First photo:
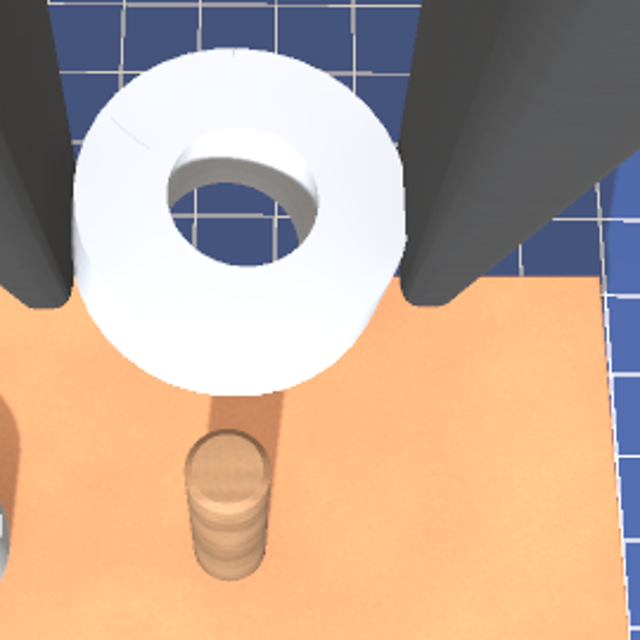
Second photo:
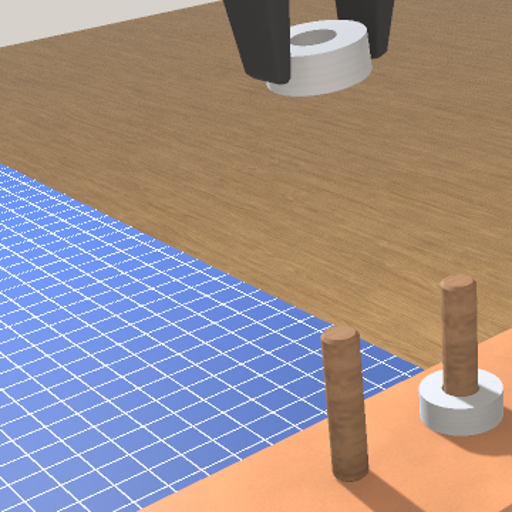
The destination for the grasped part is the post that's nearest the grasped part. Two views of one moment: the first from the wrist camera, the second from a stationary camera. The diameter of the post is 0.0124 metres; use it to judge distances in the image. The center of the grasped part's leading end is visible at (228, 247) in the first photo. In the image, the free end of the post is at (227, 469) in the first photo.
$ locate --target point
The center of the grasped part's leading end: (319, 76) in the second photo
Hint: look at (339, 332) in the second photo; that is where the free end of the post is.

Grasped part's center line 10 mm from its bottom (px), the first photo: (241, 202)
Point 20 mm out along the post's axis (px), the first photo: (226, 430)
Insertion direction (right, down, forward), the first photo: [0.03, 0.35, 0.94]
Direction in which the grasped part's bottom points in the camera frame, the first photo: [-0.09, 0.37, 0.92]
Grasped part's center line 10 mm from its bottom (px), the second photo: (313, 42)
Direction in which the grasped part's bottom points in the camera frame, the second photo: [0.15, 0.84, 0.53]
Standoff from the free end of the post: 81.3 mm
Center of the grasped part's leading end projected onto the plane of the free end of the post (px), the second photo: (339, 334)
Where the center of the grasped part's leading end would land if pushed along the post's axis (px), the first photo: (232, 463)

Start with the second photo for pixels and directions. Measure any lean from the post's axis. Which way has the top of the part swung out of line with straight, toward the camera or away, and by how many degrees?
Toward the camera, 5.3°

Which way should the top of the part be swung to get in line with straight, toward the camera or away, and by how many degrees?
Away from the camera, 5.3°

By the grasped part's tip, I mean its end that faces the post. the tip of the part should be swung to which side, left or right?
left

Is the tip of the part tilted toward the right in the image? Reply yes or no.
yes

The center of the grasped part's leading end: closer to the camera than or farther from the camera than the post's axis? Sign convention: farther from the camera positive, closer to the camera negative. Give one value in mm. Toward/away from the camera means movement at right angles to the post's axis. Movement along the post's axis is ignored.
-1.0

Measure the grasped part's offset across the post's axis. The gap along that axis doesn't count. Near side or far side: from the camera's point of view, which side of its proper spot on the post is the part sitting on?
Near side
